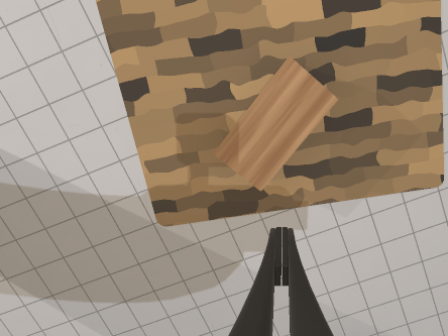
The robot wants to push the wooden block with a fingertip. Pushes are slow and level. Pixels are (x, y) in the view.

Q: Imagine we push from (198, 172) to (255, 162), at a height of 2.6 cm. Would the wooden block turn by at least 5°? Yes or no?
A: Yes
